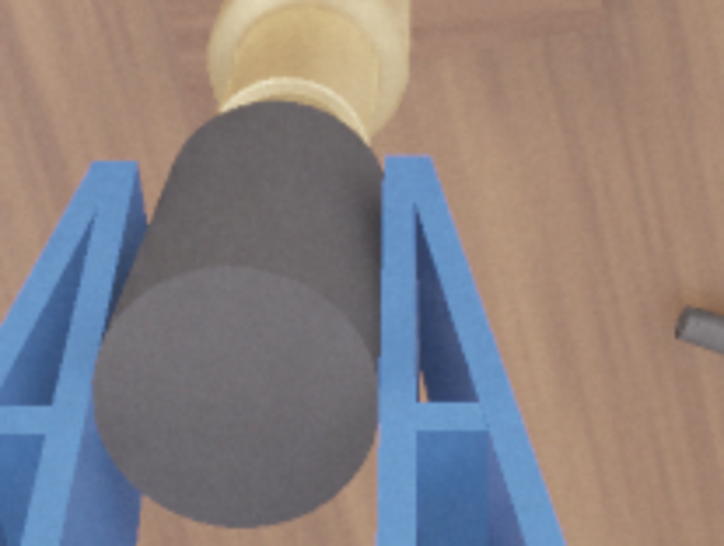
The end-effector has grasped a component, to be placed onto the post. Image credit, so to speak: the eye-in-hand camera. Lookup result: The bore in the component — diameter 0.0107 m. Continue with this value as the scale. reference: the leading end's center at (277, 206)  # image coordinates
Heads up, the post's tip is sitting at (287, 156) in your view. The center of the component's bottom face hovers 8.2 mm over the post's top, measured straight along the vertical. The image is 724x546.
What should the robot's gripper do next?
It's lined up and straight, so slide it straight on.

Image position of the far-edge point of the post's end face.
(272, 230)

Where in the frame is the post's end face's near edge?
(304, 80)

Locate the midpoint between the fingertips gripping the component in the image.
(268, 239)

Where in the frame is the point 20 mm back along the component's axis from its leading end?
(244, 356)

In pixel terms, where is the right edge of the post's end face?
(367, 173)

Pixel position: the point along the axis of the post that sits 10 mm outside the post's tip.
(275, 214)

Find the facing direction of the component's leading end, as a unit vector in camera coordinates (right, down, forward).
[0.07, -0.32, 0.95]

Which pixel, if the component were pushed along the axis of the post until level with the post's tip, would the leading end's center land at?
(287, 159)

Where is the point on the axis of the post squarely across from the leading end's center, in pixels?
(277, 203)

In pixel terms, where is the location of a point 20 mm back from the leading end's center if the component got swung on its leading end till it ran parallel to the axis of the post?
(245, 356)
